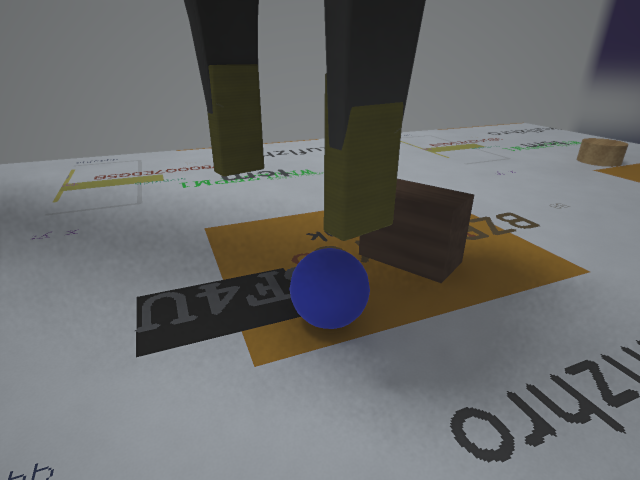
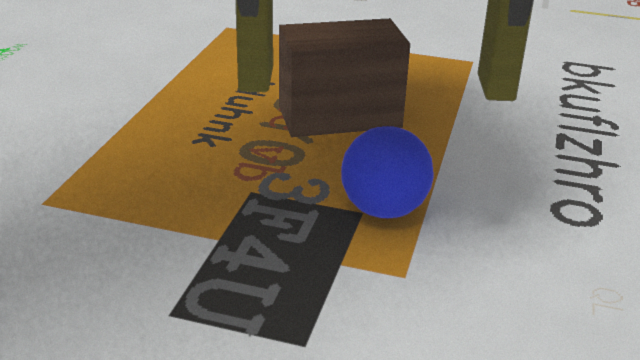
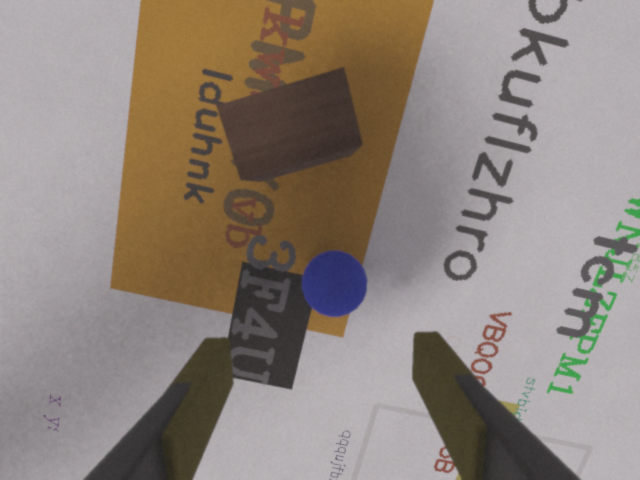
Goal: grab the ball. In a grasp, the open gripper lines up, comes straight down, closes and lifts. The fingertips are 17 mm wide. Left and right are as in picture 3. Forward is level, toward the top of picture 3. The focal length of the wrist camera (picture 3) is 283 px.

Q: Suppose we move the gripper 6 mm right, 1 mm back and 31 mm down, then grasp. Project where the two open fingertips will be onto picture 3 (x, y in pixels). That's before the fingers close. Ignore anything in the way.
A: (264, 322) and (403, 318)

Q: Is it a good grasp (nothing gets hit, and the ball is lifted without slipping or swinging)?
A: No.

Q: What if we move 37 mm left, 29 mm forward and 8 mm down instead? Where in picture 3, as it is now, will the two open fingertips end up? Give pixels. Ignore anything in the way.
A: (132, 277) and (309, 272)

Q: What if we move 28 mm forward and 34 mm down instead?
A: (250, 262) and (391, 258)

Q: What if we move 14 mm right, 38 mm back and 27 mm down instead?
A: (282, 399) and (417, 395)

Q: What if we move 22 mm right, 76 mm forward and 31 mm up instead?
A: (276, 115) and (591, 107)

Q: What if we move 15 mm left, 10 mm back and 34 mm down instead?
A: (221, 339) and (356, 335)

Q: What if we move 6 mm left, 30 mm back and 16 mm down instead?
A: (234, 402) and (383, 398)
